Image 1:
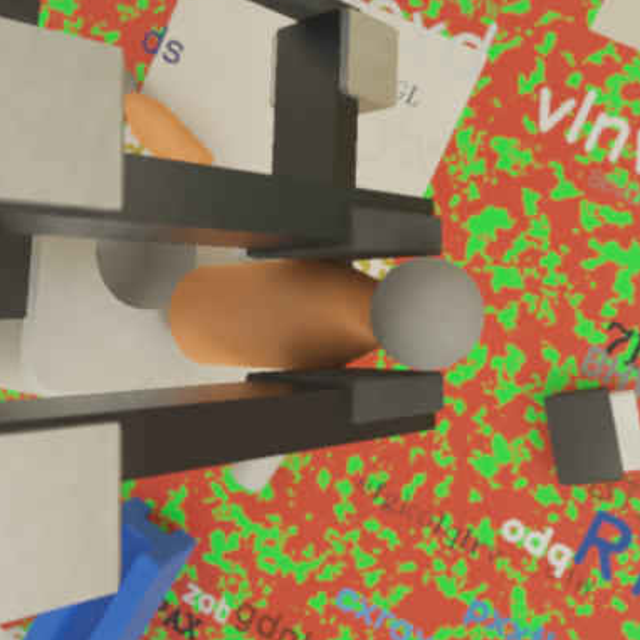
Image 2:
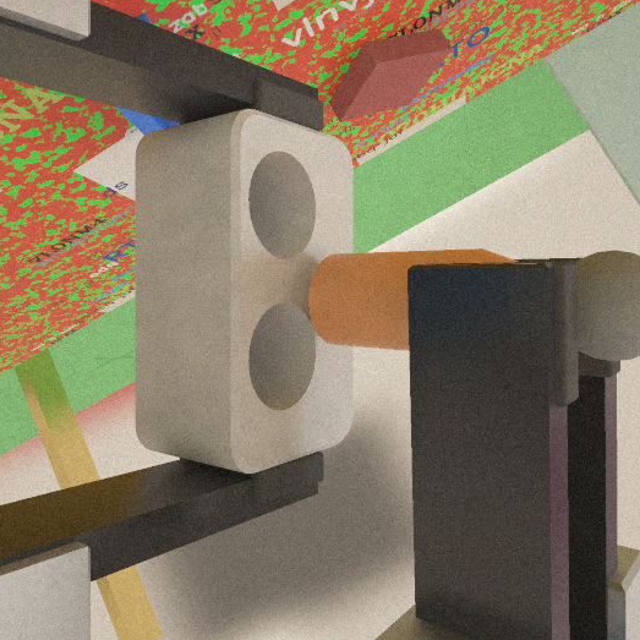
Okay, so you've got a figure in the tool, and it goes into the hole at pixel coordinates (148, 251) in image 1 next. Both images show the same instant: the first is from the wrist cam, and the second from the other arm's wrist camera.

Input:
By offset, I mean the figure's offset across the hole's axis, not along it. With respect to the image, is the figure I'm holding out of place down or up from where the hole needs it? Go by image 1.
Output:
down
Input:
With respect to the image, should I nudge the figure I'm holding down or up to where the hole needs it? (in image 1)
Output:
up
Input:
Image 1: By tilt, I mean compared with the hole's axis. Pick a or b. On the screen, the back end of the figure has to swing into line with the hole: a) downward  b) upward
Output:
a
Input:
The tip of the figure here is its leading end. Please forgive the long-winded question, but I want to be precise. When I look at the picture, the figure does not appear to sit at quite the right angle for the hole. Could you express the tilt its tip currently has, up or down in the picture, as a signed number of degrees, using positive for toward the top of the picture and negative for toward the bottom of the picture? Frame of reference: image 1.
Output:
-2°
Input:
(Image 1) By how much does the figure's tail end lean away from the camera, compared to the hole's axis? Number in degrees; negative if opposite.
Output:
0
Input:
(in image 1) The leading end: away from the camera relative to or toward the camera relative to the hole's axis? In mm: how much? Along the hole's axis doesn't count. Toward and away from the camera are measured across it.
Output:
11 mm away
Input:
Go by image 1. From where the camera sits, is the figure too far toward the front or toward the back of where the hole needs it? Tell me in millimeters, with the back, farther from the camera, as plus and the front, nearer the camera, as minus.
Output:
+11 mm
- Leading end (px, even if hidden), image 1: (210, 314)
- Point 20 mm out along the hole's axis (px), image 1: (214, 250)
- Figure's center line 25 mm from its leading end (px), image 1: (296, 314)
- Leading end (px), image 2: (335, 299)
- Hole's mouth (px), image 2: (284, 356)
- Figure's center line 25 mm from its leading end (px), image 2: (442, 301)
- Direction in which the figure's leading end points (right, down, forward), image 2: [-0.76, -0.01, 0.65]
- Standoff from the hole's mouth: 5 mm
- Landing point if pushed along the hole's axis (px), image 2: (316, 299)
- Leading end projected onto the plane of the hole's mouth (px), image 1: (194, 313)
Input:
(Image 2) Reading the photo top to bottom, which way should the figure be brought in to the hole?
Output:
Toward the bottom
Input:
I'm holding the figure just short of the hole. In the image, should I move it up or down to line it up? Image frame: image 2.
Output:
down
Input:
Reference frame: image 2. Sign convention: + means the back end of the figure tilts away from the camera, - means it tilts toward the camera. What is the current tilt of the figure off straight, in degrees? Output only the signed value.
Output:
-2
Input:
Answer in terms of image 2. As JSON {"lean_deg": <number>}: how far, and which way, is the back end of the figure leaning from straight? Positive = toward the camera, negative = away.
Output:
{"lean_deg": 2}
